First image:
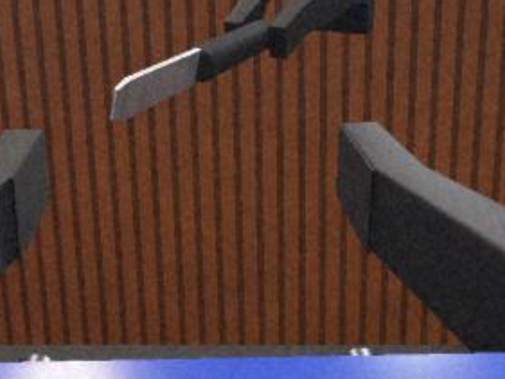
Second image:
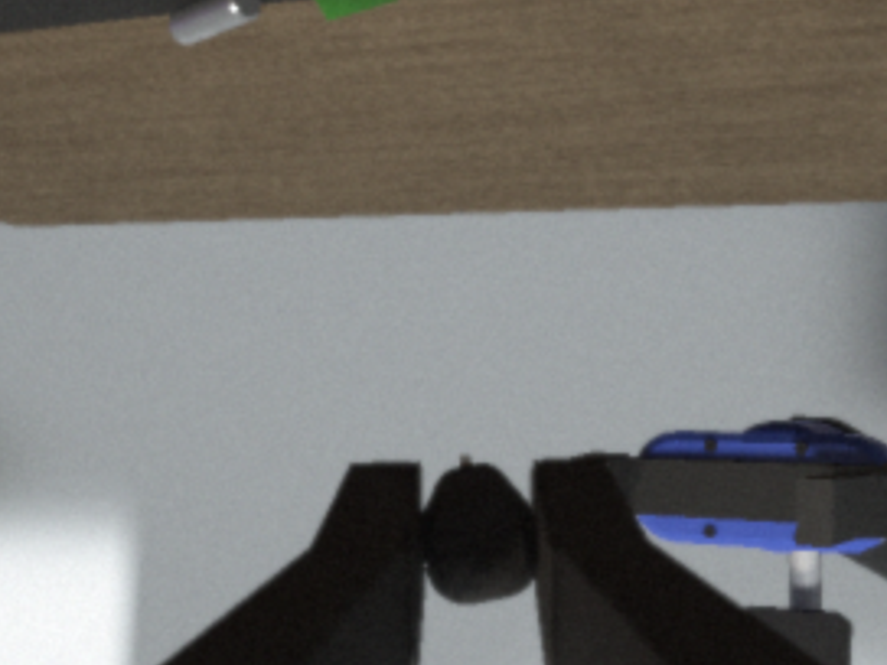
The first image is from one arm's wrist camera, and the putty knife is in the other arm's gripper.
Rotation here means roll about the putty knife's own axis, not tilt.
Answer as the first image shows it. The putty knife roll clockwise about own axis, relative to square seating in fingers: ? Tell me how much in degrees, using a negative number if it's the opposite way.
+10
